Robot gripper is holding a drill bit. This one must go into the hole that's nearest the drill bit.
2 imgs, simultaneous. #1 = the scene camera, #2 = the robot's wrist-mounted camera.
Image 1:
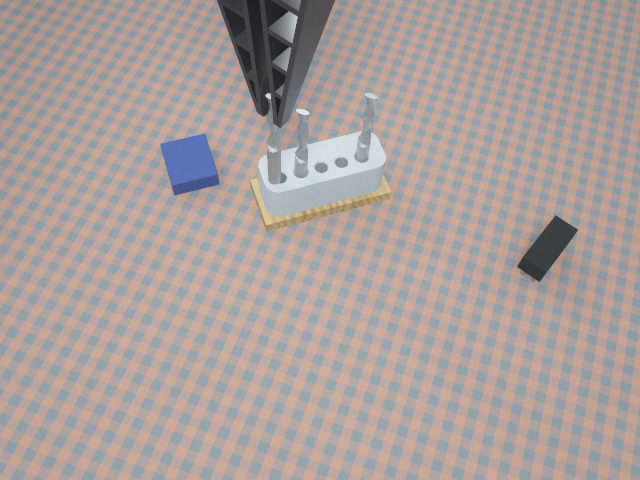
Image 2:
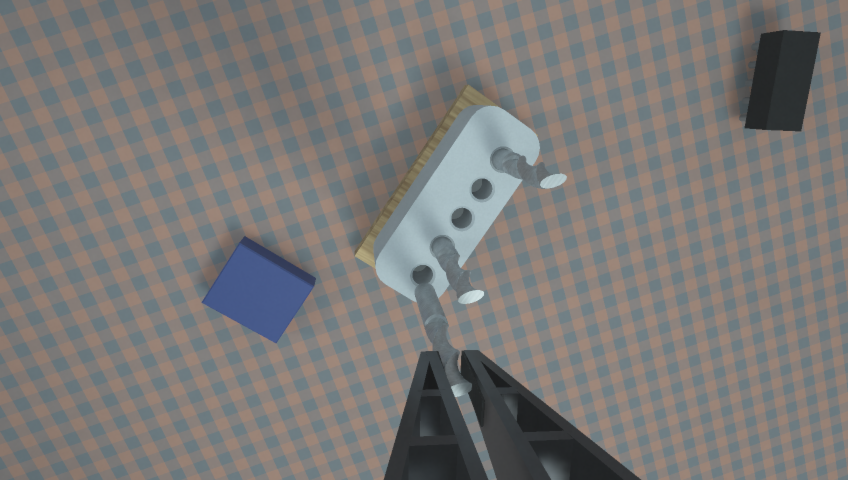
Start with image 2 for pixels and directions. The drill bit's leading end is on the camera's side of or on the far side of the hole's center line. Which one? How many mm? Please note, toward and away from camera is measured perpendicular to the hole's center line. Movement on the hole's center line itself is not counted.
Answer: Far side, 5.5 mm

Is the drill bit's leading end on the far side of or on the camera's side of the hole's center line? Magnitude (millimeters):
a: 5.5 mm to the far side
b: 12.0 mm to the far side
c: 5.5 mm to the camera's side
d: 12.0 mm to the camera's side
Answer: a
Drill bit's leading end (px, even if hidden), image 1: [274, 179]
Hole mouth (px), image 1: [280, 177]
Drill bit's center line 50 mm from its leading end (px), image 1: [273, 129]
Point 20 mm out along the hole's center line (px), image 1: [279, 158]
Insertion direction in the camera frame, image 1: [-0.04, 0.50, 0.86]
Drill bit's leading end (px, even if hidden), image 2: [424, 291]
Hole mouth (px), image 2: [422, 275]
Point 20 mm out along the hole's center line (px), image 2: [429, 291]
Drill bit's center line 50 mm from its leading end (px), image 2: [443, 345]
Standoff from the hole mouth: 3.4 mm
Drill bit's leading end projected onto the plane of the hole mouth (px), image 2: [423, 288]
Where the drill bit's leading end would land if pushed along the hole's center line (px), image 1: [274, 183]

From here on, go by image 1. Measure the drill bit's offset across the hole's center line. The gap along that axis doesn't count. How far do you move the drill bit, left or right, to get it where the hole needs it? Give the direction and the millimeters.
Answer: 3.5 mm right

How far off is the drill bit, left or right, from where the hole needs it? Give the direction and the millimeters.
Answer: 3.5 mm left
